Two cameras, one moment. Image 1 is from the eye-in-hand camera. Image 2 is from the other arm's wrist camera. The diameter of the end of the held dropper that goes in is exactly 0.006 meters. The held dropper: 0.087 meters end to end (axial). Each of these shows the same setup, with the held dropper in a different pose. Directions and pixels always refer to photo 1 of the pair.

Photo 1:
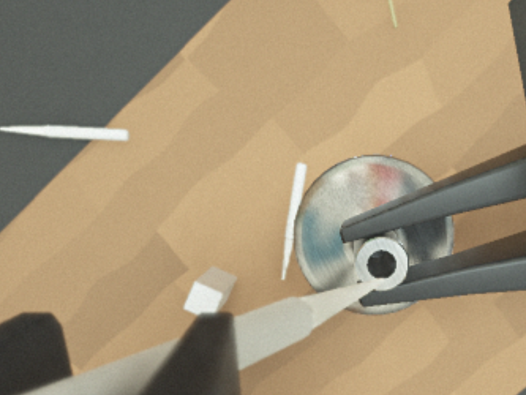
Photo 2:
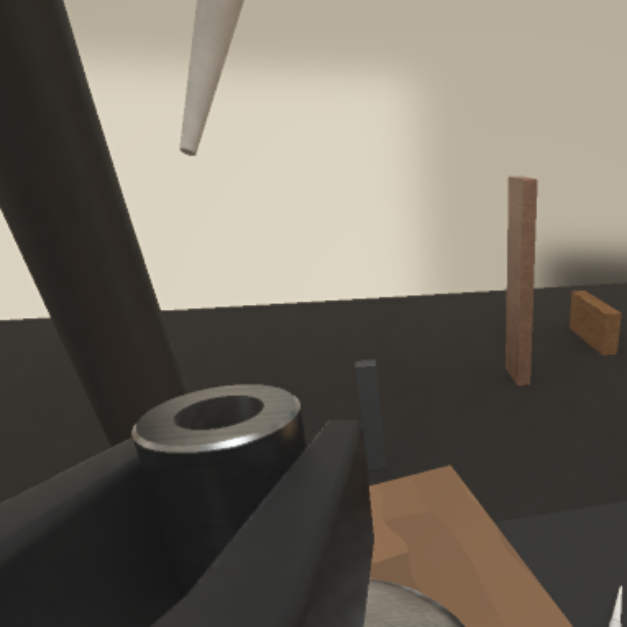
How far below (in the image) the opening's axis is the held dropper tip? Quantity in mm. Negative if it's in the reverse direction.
-1.1

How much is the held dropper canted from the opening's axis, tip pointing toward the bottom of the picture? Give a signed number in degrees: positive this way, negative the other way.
0.5

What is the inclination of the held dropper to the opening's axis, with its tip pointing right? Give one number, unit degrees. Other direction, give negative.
29.5

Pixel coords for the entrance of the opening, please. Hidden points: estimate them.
(381, 264)

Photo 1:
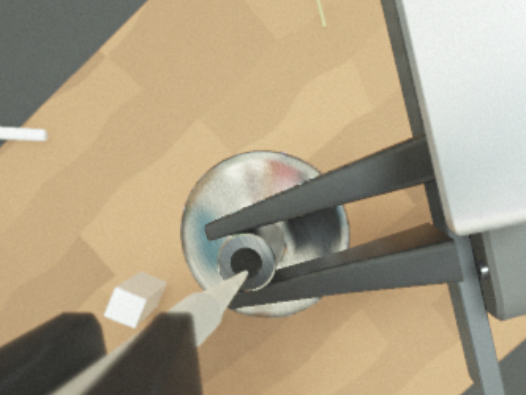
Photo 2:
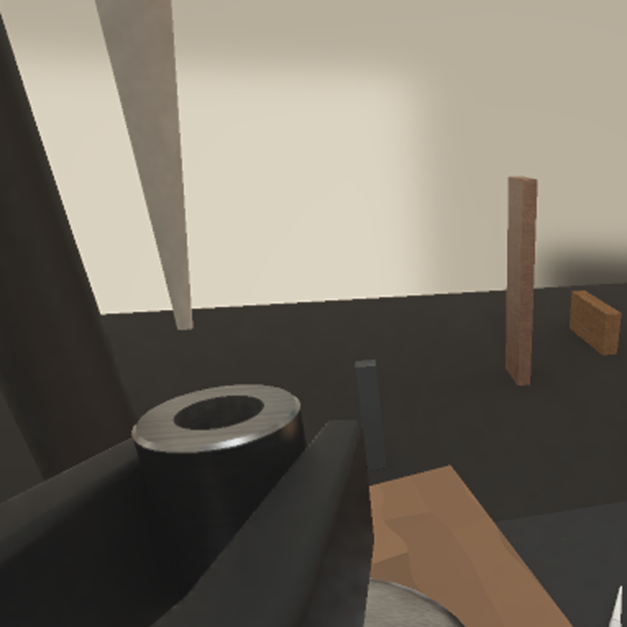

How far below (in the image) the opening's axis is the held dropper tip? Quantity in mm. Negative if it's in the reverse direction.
0.9

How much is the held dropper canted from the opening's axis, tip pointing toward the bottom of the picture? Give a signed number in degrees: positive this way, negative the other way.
-0.2

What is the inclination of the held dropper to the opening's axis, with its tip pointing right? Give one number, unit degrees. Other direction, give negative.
5.1

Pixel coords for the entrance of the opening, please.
(246, 263)
